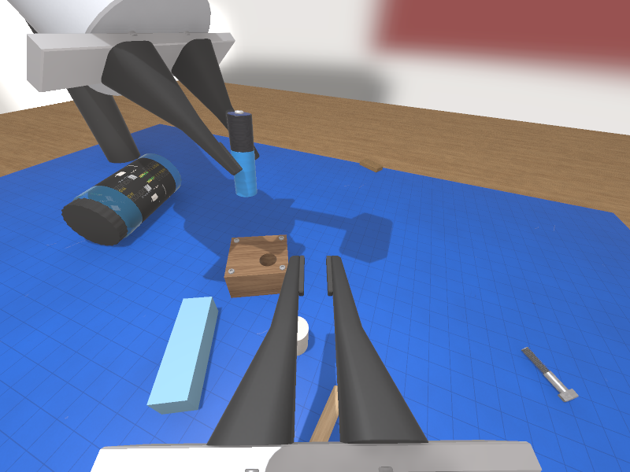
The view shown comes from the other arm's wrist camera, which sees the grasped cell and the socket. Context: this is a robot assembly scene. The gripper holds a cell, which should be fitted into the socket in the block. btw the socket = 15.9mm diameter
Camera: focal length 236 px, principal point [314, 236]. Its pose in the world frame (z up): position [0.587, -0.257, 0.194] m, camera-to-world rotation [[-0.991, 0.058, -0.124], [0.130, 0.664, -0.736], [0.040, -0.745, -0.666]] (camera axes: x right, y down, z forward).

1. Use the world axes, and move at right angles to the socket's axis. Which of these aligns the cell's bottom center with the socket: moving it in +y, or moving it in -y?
-y

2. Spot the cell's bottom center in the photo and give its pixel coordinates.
[246, 193]

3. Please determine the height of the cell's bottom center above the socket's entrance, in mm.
73.7 mm

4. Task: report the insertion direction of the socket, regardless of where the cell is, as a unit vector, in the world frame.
[0.00, 0.00, -1.00]

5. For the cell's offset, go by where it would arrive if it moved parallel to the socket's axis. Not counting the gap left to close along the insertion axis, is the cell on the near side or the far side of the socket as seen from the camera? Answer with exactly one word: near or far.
near

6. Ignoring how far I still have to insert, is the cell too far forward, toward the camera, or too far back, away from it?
It's too far forward.

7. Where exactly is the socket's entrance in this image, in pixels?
[268, 259]

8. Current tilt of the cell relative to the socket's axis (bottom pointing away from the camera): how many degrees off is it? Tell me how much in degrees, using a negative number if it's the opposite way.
-7

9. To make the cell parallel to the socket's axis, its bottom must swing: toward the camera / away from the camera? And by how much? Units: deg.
away, 7°

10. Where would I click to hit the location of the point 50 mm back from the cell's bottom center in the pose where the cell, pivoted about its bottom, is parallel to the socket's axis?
[233, 115]

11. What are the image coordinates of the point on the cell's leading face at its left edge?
[236, 193]

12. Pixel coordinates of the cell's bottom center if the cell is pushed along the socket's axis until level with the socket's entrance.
[259, 263]

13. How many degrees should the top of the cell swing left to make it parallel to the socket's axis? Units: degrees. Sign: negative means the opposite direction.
4

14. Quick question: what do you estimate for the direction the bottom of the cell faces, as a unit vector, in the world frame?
[0.05, 0.12, -0.99]

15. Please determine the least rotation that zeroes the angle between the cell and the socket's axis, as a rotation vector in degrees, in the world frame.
[-7, 3, 0]

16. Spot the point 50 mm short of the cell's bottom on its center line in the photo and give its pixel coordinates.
[239, 113]
